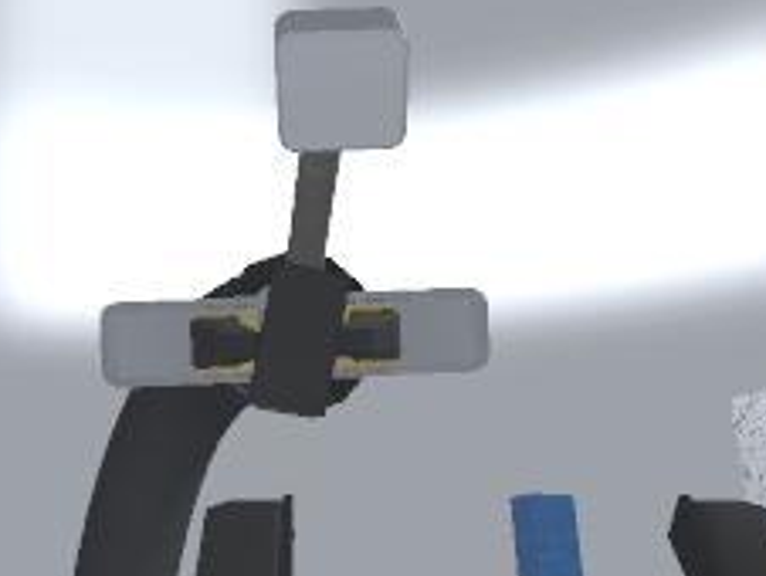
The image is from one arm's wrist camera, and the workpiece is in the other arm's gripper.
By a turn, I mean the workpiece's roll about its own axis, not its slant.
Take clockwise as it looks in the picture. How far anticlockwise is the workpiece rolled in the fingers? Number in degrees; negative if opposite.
-14

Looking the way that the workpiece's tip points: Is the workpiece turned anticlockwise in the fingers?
Yes
